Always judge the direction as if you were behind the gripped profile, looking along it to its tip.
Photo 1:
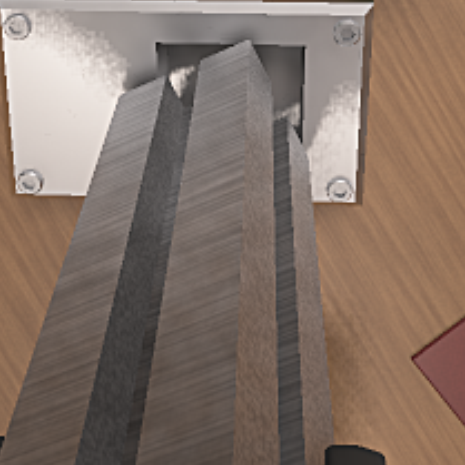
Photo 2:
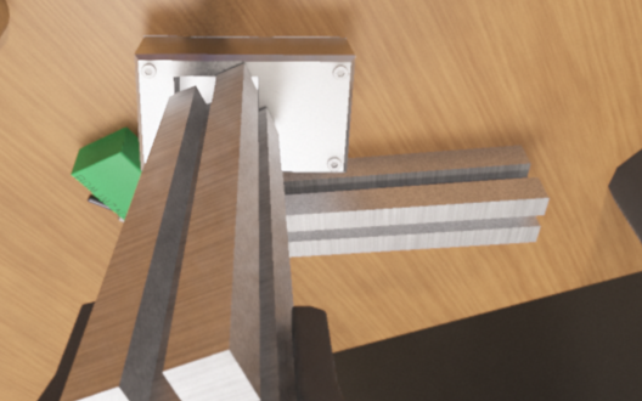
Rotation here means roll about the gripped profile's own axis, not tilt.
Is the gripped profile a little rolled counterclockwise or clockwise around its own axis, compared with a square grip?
Counterclockwise
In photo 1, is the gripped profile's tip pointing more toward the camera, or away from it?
Away
